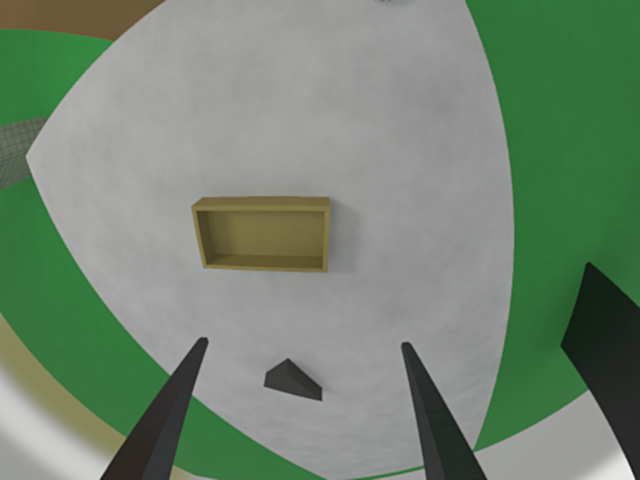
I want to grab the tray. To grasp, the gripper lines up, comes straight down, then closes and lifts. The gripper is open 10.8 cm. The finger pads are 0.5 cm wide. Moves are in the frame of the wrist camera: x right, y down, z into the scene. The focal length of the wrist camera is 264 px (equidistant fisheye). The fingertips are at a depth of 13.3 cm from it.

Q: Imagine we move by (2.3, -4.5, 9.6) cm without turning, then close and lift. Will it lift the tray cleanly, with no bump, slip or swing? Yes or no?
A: Yes

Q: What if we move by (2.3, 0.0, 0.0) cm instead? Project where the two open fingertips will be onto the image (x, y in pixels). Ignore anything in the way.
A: (245, 342) and (438, 340)

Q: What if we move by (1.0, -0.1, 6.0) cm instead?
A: (250, 311) and (391, 312)
